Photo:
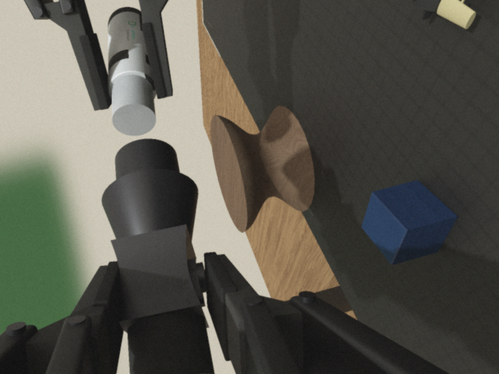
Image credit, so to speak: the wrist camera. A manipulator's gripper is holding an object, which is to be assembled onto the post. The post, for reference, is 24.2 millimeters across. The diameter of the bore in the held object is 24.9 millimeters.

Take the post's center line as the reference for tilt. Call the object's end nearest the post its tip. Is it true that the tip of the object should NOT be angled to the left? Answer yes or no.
yes
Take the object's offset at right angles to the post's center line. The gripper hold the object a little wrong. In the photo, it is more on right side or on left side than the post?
Right side
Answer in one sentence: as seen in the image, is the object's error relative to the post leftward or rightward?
Its error is rightward.
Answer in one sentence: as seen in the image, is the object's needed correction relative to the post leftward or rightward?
Its needed correction is leftward.
